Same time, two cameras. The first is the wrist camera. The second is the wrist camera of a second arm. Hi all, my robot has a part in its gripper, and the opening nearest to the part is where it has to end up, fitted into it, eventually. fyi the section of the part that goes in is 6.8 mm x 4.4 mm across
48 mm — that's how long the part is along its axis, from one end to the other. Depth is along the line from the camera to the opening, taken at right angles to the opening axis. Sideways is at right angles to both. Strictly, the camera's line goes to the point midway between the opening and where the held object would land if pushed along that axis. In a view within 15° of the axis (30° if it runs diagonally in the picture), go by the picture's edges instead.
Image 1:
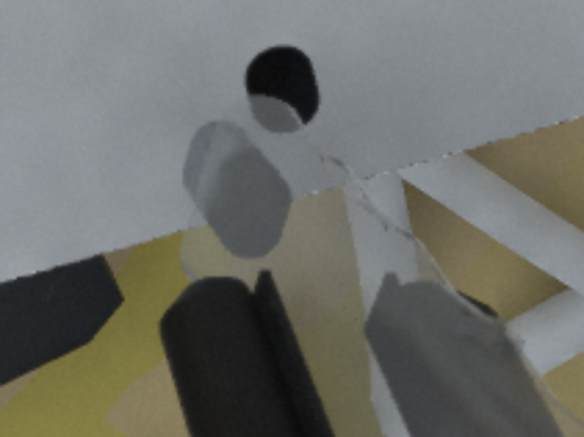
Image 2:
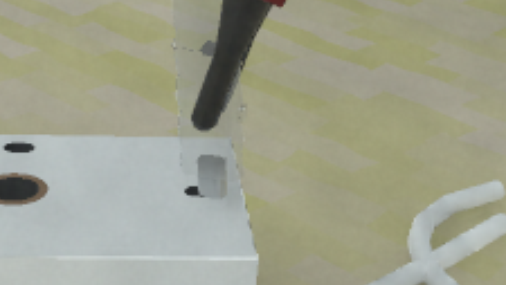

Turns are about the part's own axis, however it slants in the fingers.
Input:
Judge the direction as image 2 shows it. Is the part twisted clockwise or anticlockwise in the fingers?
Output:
clockwise
